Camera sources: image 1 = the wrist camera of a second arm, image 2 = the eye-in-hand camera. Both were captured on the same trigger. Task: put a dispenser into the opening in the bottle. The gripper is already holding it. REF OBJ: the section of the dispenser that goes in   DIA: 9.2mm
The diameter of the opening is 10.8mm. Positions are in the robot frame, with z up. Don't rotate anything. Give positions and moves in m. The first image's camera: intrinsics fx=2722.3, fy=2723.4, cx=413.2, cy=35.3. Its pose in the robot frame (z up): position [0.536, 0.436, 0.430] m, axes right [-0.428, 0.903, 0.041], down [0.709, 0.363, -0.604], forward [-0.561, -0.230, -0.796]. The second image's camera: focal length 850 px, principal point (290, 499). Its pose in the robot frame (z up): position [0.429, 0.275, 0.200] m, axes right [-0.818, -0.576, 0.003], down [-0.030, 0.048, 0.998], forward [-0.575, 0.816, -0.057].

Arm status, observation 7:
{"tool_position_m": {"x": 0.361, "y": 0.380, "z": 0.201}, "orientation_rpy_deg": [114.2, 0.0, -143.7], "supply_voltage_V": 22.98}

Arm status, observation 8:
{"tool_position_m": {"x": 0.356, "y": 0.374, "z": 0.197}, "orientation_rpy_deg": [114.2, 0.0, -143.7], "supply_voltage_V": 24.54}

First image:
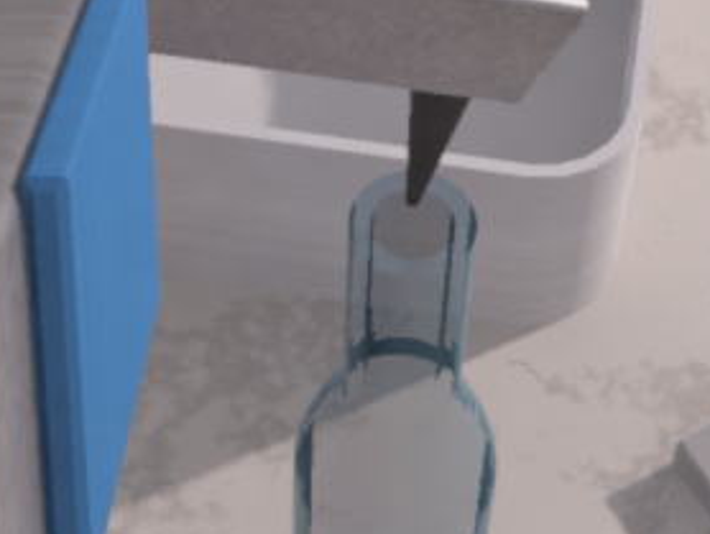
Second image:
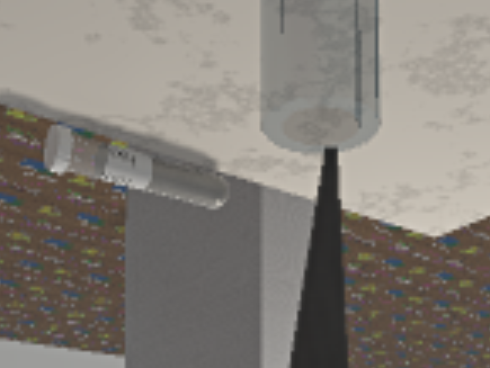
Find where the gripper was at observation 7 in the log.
{"x": 0.361, "y": 0.380, "z": 0.201}
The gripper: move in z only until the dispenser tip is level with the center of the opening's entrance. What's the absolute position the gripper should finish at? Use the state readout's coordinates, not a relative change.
{"x": 0.356, "y": 0.374, "z": 0.194}
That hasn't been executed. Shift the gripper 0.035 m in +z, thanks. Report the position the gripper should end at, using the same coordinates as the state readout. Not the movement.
{"x": 0.356, "y": 0.374, "z": 0.232}
